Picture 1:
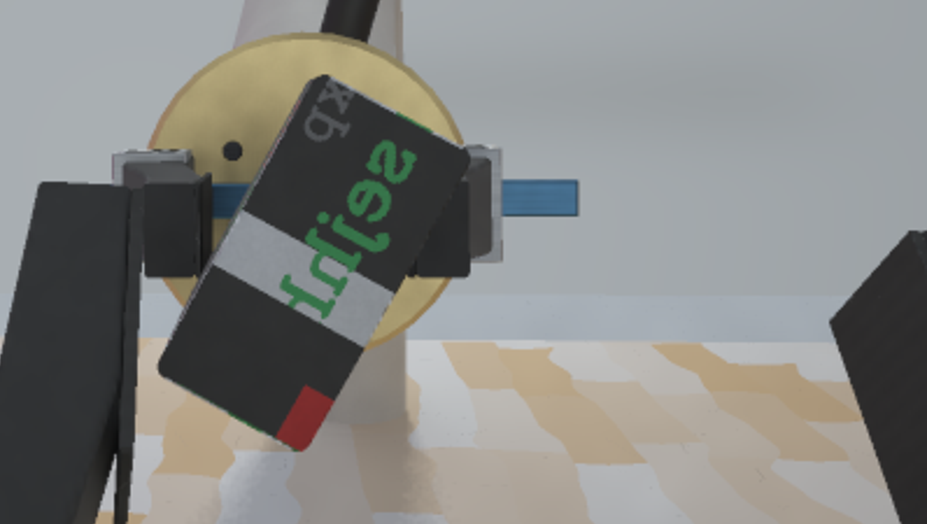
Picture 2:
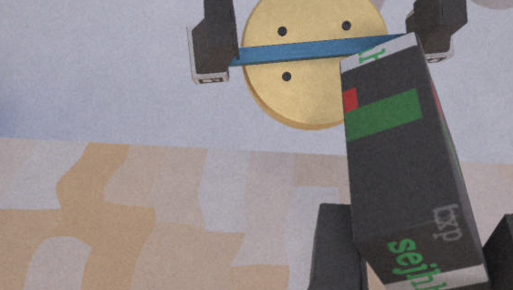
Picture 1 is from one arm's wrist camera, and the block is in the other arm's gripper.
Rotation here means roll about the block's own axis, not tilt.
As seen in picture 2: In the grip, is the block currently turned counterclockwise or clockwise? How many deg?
30° counterclockwise
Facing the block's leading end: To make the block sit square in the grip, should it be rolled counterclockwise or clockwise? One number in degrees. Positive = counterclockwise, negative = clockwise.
30
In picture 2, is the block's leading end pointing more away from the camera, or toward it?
away
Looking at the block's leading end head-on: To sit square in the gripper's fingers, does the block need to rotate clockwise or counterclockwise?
counterclockwise
